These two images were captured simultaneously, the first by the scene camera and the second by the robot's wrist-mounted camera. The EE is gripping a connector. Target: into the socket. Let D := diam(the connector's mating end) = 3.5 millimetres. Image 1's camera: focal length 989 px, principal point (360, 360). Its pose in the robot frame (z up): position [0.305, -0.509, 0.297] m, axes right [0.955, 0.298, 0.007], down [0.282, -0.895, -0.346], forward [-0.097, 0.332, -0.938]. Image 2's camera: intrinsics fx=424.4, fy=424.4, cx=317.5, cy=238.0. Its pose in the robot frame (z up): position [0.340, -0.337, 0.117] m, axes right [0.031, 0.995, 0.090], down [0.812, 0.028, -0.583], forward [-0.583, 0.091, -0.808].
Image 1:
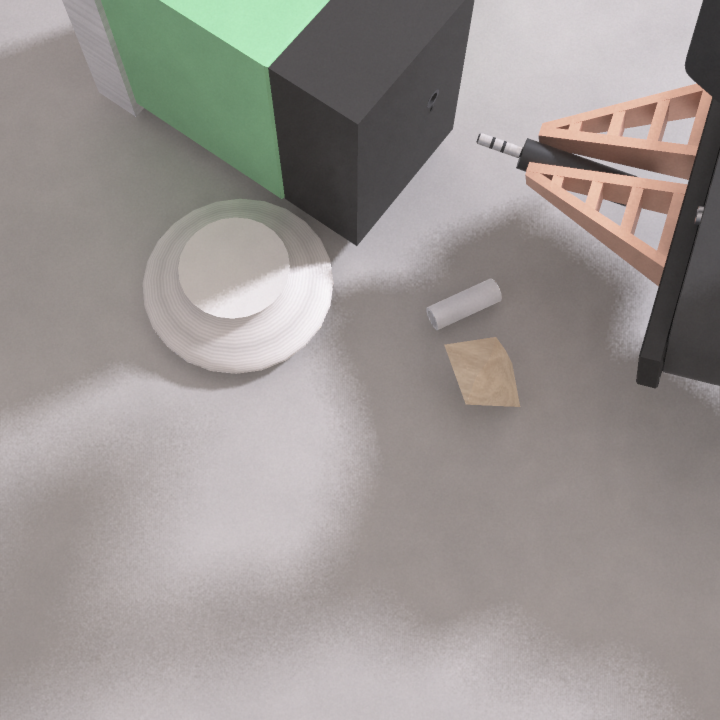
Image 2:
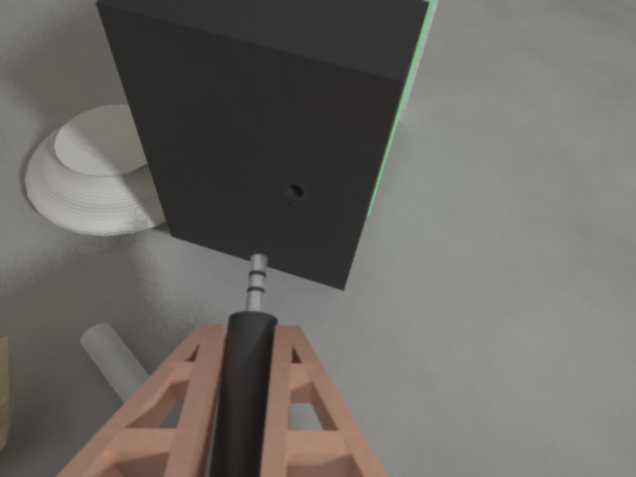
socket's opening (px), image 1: (433, 98)
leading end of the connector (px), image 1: (477, 137)
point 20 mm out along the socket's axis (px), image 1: (488, 132)
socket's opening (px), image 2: (295, 190)
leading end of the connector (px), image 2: (259, 256)
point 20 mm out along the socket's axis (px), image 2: (263, 260)
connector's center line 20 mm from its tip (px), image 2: (250, 351)
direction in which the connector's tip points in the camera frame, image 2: [0.01, -0.86, 0.52]
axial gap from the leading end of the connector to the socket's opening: 18 mm
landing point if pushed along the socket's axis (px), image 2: (287, 196)
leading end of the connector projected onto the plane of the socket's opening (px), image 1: (429, 107)

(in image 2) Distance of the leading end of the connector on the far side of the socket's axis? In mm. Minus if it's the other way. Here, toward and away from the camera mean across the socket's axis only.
3

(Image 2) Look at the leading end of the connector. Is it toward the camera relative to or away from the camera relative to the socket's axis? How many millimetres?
3 mm away

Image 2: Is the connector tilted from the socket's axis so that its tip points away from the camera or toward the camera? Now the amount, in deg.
0°

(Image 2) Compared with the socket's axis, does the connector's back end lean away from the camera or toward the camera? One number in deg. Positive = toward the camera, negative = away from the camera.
0

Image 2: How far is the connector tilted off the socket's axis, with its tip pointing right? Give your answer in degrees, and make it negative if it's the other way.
-18

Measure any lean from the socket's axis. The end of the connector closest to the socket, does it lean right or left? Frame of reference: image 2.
It leans left.

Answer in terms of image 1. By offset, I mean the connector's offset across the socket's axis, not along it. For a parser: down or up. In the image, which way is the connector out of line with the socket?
down

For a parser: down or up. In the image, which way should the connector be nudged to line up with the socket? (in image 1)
up
